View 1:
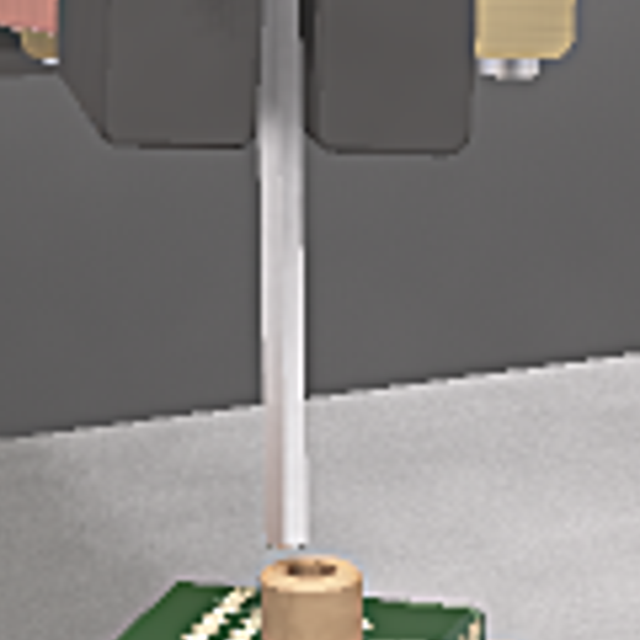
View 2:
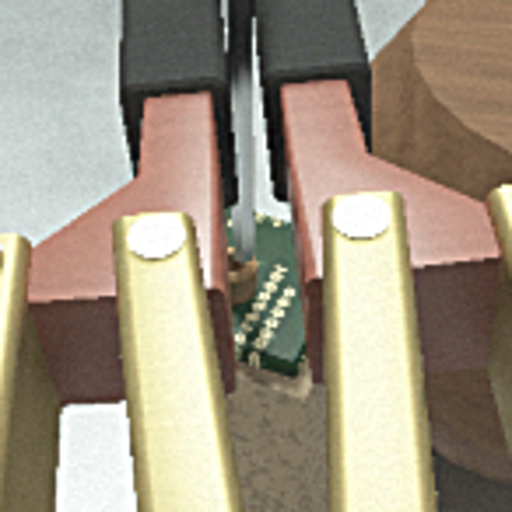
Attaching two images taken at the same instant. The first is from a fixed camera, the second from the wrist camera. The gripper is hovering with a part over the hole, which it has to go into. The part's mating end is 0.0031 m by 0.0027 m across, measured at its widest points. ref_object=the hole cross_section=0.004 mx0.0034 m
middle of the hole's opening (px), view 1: (310, 569)
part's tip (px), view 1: (285, 543)
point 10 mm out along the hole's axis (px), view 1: (304, 424)
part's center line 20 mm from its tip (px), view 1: (281, 249)
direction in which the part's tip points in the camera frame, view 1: [0.03, 0.99, 0.14]
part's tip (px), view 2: (243, 256)
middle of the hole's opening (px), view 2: (232, 261)
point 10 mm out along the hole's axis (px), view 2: (232, 206)
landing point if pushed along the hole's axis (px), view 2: (243, 265)
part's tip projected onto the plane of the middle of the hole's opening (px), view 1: (286, 568)

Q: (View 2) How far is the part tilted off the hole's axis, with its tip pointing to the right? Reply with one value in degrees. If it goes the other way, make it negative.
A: 1.5

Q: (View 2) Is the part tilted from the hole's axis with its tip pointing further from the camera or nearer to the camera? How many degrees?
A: further, 1.5°

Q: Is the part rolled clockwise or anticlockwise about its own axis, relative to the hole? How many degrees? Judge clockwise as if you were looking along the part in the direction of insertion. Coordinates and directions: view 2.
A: Hard to tell from this view: probably between 5.0° anticlockwise and 54.0° anticlockwise. A closer look or another angle would help.
